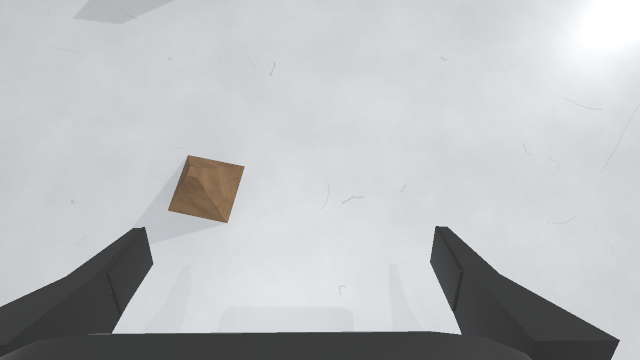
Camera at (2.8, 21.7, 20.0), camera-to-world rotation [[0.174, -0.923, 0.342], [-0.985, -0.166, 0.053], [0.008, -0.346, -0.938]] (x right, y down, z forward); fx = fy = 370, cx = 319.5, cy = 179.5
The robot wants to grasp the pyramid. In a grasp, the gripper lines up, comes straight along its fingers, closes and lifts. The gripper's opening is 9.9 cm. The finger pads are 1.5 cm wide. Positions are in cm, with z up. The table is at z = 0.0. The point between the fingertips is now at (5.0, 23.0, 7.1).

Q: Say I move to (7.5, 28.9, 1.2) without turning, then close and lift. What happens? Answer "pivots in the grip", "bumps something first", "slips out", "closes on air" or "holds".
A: slips out

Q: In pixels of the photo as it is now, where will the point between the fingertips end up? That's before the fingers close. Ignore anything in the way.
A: (199, 199)

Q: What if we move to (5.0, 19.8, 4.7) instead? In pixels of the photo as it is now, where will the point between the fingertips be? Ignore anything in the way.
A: (372, 269)

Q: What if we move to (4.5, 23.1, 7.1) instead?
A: (285, 258)
